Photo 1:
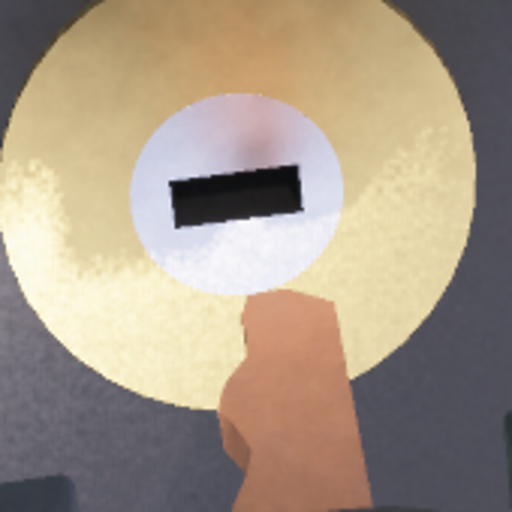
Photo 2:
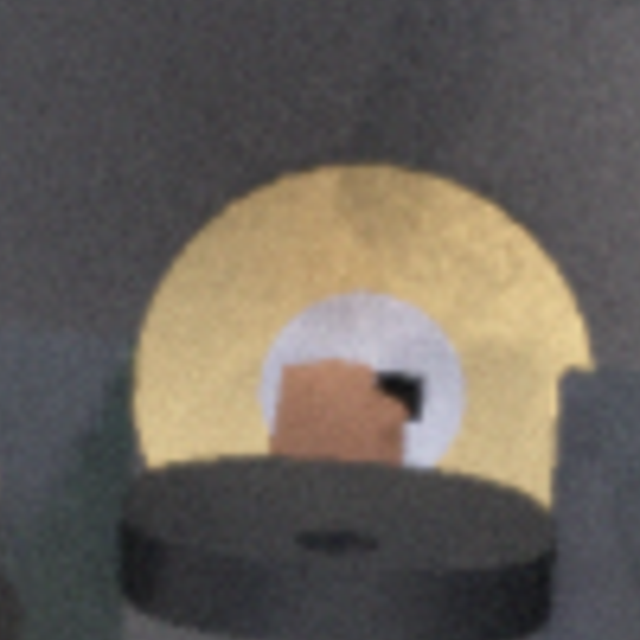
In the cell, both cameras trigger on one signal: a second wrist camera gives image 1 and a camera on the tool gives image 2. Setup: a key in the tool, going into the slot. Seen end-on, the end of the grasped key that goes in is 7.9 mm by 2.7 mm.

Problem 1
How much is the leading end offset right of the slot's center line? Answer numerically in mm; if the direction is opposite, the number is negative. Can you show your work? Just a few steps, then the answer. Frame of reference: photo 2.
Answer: Leading end at [345, 381], slot at [362, 392]
Gap along the axis ≈ 11.8 mm
Pushed straight in, it lands at [347, 347]
Its miss has a component of 15.2 px left
Scale that way ≈ 14.73 px/mm
Offset = 15.2 / 14.73 = 1.0 mm
So: -1.0
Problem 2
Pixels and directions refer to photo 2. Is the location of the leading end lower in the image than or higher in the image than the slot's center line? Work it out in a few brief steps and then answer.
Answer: Leading end at [345, 381], slot at [362, 392]
Gap along the axis ≈ 11.8 mm
Pushed straight in, it lands at [347, 347]
Its miss has a component of 45.5 px up in the image
Scale that way ≈ 14.45 px/mm
Offset = 45.5 / 14.45 = 3.1 mm
So: Higher
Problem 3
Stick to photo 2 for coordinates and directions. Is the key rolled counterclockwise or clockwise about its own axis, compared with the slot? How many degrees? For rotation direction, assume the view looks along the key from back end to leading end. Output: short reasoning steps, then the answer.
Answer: Across its leading end, its midline runs from [327, 380] to [364, 382]
Matched to the slot, that would run from [327, 379] to [364, 382]
So it's rolled about 1° counterclockwise
So: 1° counterclockwise
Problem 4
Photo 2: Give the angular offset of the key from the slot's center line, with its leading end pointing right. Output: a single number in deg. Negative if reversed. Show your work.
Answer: Leading end at [345, 381]
50 mm back along its center line: [332, 605]
If it were straight, that would be at [334, 603]
The difference has a component of 2.1 px left
At about 22.55 px/mm, that's 2.1 / 22.55 = 0.1 mm
Its back end leans asin(0.1 / 50) = 0° that way
So: 0
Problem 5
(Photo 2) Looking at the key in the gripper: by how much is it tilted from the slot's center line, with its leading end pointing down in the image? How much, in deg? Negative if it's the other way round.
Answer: 0
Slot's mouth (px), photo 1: [236, 196]
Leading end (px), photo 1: [270, 311]
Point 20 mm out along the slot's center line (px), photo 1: [250, 324]
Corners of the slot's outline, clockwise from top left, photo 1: [168, 180], [298, 163], [303, 211], [174, 228]
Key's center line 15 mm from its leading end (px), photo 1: [284, 420]
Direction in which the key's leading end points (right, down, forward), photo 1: [0.01, -0.54, 0.84]
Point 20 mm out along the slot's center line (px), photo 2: [361, 459]
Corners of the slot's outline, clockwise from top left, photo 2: [301, 363], [426, 374], [422, 422], [297, 411]
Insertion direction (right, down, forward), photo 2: [0.09, -0.12, 0.99]
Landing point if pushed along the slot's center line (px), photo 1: [260, 237]
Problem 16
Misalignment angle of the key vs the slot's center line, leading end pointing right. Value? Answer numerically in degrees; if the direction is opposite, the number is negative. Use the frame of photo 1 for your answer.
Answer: 0
